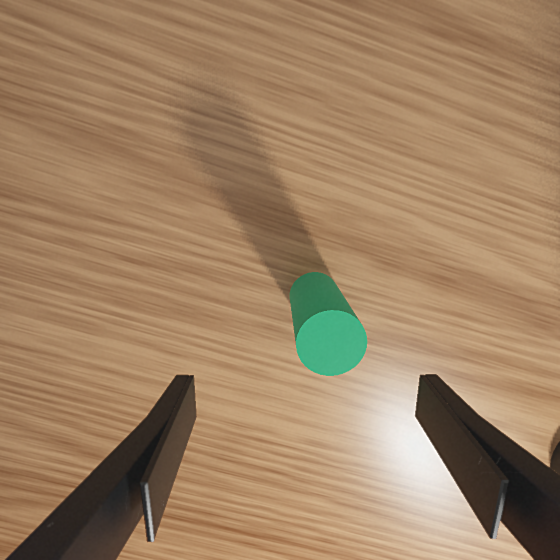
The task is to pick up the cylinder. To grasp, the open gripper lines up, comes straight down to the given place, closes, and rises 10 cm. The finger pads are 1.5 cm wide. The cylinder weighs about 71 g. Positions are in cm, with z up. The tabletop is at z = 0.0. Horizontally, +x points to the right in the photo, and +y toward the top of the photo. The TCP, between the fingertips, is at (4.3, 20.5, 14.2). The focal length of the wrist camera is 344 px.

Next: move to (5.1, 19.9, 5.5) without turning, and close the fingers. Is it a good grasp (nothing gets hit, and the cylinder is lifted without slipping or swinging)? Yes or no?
Yes

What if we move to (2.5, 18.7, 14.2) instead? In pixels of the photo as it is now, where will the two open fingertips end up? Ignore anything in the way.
(146, 445) and (358, 444)

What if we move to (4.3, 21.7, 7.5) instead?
(224, 295) and (365, 295)

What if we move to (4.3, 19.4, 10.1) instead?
(218, 361) and (377, 361)

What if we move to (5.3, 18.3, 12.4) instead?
(237, 419) and (419, 418)

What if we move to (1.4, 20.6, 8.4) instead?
(162, 323) and (308, 323)

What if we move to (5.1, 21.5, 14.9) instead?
(217, 378) and (461, 377)

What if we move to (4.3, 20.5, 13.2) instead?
(201, 380) and (405, 379)

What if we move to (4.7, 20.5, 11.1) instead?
(223, 351) and (396, 350)
